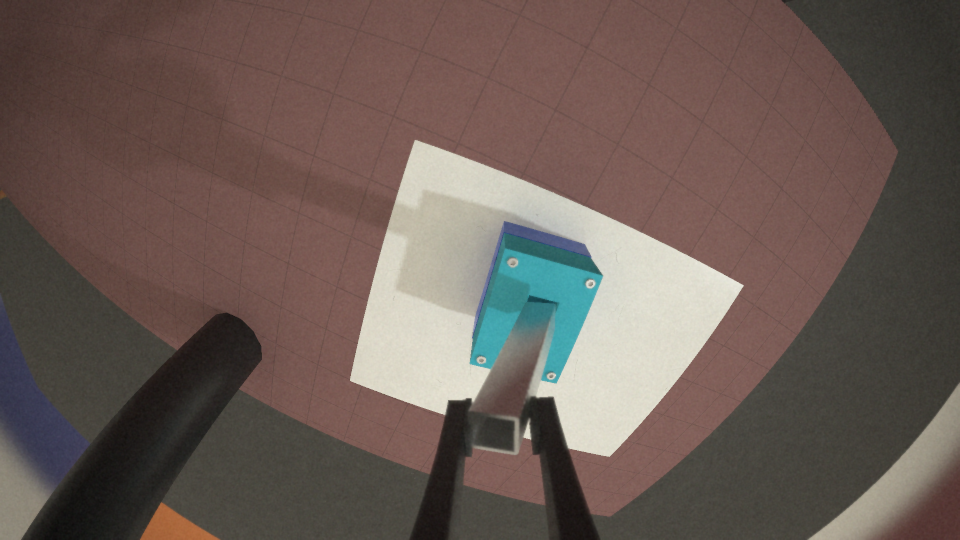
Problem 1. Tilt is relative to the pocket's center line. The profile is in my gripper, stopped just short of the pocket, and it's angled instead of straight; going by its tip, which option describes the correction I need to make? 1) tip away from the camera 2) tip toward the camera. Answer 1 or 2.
2
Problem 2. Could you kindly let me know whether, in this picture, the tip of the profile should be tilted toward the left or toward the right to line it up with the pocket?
The tip should be tilted toward the left.
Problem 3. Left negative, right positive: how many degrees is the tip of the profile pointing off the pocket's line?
13°
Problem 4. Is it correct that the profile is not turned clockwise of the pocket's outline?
Yes
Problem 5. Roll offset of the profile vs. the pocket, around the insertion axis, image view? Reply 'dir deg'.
ccw 18
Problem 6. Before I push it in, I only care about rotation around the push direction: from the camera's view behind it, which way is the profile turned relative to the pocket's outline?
Counterclockwise
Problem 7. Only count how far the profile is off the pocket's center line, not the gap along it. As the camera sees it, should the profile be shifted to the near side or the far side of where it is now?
the far side
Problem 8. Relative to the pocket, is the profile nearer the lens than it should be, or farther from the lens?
Nearer
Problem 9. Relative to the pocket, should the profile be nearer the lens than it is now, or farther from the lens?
Farther
